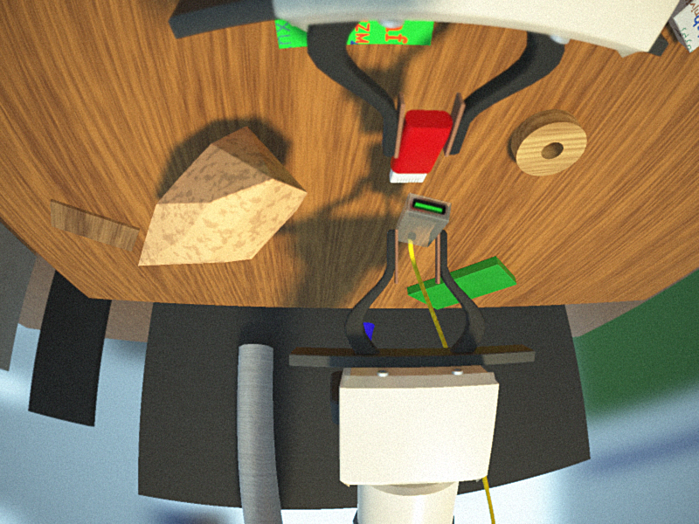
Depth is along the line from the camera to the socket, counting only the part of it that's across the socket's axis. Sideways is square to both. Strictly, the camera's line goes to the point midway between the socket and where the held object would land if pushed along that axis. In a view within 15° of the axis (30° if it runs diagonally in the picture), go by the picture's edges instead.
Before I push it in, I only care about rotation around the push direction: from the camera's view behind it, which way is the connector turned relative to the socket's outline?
Counterclockwise

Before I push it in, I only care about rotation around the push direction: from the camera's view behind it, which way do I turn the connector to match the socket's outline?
Clockwise

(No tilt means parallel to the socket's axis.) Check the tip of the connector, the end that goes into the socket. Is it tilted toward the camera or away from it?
Toward the camera

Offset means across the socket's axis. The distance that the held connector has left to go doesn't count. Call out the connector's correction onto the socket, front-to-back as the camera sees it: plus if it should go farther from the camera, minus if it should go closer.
-6.4 mm

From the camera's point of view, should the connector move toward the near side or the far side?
Toward the near side.

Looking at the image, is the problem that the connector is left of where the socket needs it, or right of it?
It's left of it.
